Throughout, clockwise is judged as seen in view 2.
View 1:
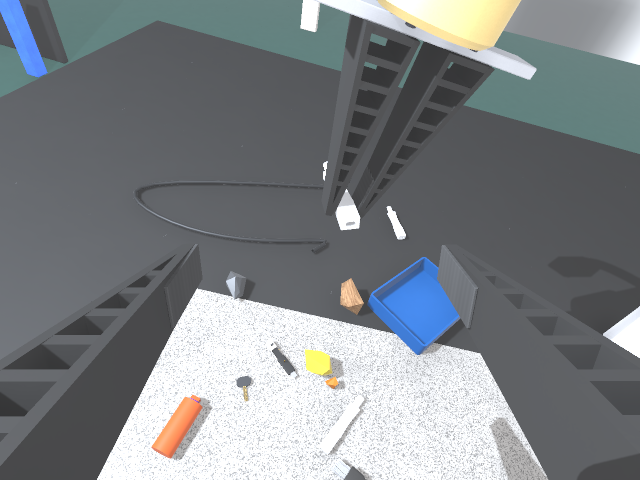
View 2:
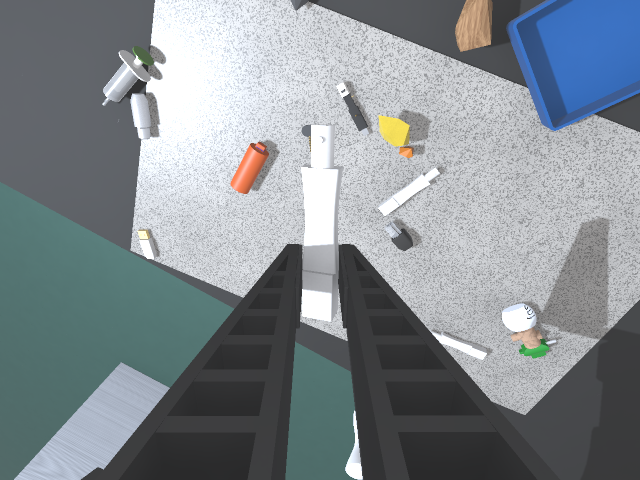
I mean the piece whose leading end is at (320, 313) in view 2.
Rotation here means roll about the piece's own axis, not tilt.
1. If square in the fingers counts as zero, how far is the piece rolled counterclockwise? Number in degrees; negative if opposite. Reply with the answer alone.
-18.4
